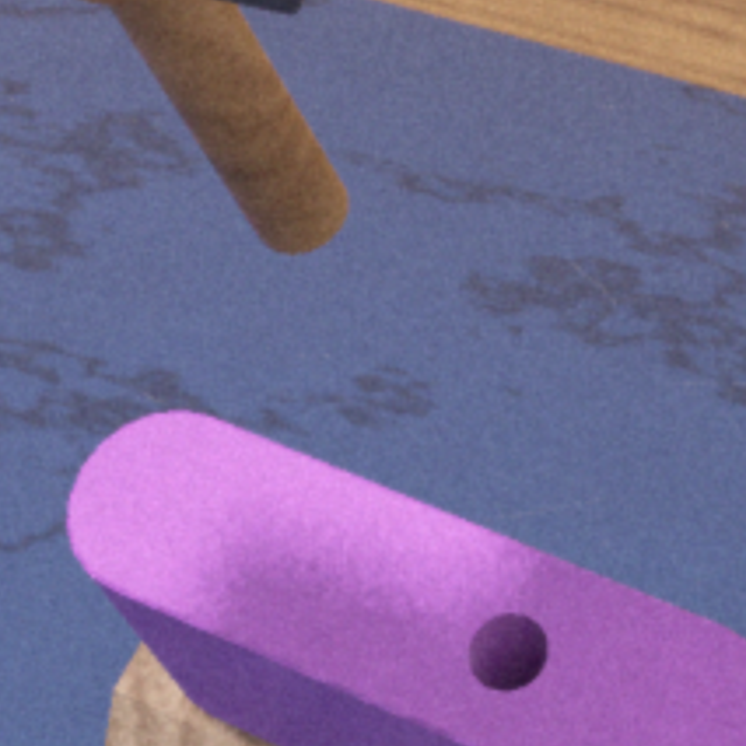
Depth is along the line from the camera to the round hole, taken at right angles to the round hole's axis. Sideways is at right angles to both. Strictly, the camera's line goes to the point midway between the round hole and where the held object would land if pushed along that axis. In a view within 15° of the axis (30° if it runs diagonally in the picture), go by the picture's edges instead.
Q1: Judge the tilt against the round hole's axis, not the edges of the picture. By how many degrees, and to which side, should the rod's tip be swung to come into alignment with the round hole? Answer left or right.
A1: 2 degrees, left
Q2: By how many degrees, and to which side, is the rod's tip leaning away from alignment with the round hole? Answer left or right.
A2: 2 degrees, right
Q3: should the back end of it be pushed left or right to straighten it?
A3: right
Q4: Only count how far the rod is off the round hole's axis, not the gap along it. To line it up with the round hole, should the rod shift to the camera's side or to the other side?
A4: the camera's side
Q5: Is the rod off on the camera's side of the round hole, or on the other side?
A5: the other side
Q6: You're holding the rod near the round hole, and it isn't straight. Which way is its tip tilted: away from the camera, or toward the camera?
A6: toward
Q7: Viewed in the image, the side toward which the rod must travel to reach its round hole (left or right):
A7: Left
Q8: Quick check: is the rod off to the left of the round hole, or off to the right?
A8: It's off to the right.
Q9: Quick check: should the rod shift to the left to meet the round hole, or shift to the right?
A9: It should shift to the left.
